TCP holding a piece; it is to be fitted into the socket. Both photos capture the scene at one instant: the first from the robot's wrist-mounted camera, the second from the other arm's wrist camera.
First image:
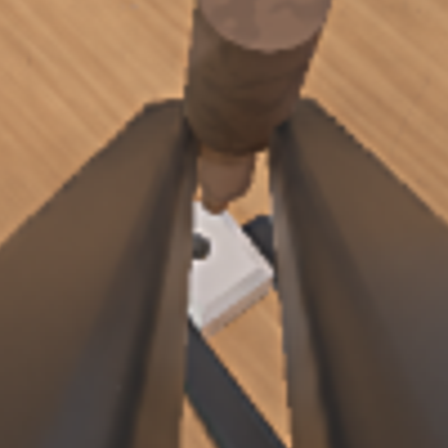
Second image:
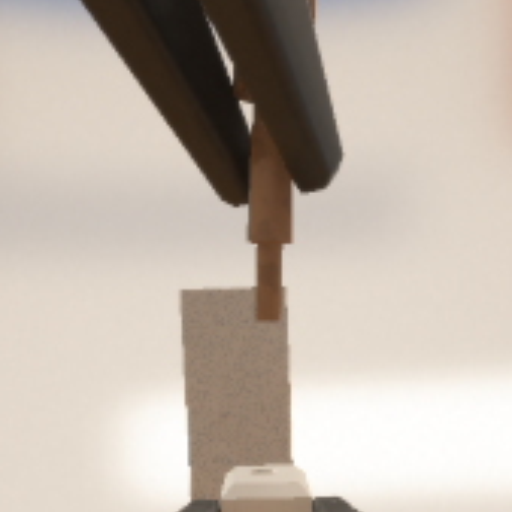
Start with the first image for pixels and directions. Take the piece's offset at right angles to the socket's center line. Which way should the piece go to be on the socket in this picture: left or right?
left
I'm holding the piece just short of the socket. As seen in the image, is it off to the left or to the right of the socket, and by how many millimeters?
To the right, 2.4 mm
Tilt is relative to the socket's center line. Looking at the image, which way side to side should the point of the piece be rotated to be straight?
Right
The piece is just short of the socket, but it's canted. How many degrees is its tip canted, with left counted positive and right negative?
+3°
